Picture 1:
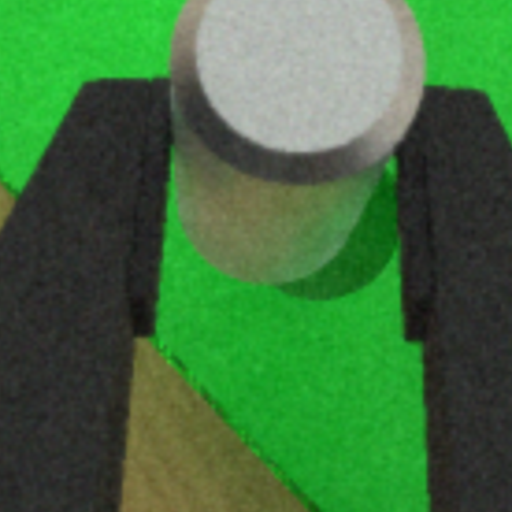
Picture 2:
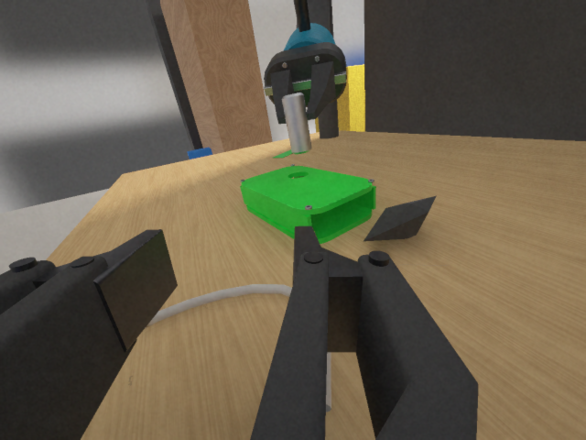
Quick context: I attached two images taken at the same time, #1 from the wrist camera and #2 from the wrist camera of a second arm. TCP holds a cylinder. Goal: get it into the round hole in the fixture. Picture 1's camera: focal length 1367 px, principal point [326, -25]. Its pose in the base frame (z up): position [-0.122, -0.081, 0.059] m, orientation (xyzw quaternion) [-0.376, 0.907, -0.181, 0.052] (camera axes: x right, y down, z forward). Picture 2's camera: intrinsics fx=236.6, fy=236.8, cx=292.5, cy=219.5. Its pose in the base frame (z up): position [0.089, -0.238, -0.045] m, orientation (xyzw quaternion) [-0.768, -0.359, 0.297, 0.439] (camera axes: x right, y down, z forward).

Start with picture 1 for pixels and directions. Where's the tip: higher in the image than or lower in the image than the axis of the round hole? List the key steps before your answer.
Tip at [267, 196], round hole at [318, 214]
Gap along the axis ≈ 21.1 mm
Pushed straight in, it lands at [266, 233]
Its miss has a component of 20.0 px toward the bottom of the picture
Scale that way ≈ 8.1 px/mm
Offset = 20.0 / 8.1 = 2.5 mm
Final answer: lower
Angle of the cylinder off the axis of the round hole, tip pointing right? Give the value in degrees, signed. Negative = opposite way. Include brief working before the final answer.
Tip at [267, 196]
30 mm back along its center line: [284, 121]
If it were straight, that would be at [267, 121]
The difference has a component of 16.9 px right
At about 11.38 px/mm, that's 16.9 / 11.38 = 1.5 mm
Its back end leans asin(1.5 / 30) = 3° that way, so its tip points left
Final answer: -3
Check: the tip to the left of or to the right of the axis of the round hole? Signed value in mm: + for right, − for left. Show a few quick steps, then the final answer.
Tip at [267, 196], round hole at [318, 214]
Gap along the axis ≈ 21.1 mm
Pushed straight in, it lands at [266, 233]
Its miss has a component of 51.3 px left
Scale that way ≈ 8.13 px/mm
Offset = 51.3 / 8.13 = 6.3 mm
Final answer: -6.3
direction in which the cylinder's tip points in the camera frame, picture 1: [-0.09, 0.37, 0.93]
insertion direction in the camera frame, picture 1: [-0.04, 0.37, 0.93]
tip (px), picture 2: [302, 152]
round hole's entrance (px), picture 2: [298, 174]
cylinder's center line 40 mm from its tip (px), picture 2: [294, 106]
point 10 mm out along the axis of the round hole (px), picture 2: [296, 164]
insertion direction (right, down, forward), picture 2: [0.14, 0.89, 0.44]
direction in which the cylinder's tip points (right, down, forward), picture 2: [0.19, 0.88, 0.43]
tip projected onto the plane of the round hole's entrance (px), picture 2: [304, 173]
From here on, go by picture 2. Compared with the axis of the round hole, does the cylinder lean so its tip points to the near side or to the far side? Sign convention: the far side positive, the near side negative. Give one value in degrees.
0
